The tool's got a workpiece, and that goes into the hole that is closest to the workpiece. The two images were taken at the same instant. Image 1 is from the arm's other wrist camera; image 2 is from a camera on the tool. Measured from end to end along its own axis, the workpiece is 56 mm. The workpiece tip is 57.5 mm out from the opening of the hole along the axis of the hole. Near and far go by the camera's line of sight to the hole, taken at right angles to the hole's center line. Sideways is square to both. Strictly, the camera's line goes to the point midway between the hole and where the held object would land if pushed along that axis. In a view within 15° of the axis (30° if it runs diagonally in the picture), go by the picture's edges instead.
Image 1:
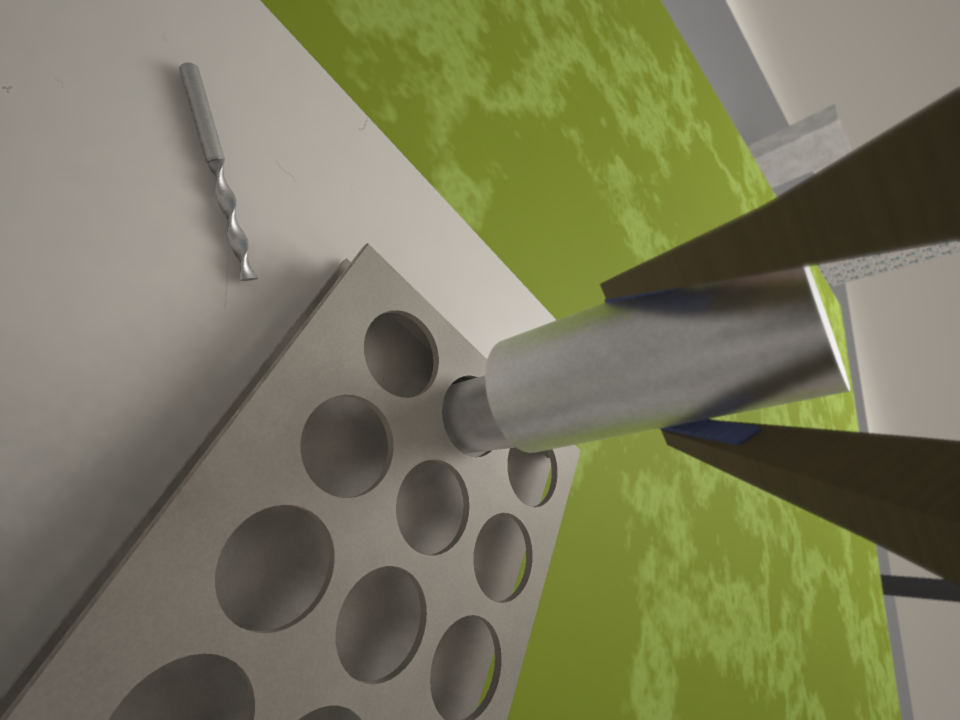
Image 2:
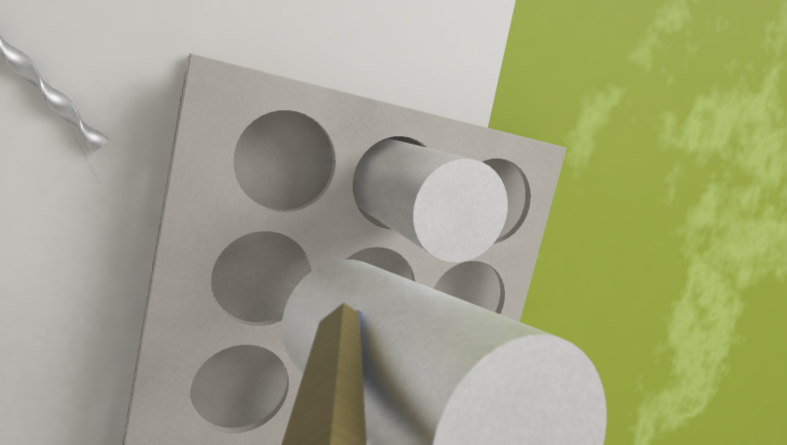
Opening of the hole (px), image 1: (350,445)
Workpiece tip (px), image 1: (522,394)
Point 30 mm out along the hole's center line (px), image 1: (411,433)
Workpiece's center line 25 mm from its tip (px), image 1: (629,364)
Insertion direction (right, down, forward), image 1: [-0.68, 0.21, 0.70]
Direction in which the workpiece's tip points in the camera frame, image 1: [-0.76, 0.27, 0.59]
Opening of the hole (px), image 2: (262,279)
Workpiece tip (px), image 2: (343,321)
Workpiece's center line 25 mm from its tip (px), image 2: (400,359)
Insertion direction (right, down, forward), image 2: [-0.35, -0.22, 0.91]
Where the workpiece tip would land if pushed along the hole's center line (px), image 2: (288,247)
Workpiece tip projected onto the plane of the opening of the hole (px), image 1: (381,425)
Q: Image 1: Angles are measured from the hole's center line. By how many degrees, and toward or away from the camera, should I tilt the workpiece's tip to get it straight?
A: 8 degrees, away from the camera.
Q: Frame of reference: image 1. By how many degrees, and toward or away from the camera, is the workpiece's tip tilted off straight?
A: 8 degrees, toward the camera.
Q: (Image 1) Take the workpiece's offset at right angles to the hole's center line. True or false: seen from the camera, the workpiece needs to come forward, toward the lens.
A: True
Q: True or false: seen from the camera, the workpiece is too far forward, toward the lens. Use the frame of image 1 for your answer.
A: False
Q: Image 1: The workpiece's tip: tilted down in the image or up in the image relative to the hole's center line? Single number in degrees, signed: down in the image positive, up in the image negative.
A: 3
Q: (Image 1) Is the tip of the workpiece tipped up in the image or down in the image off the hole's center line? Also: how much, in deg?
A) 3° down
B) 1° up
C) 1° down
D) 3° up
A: A
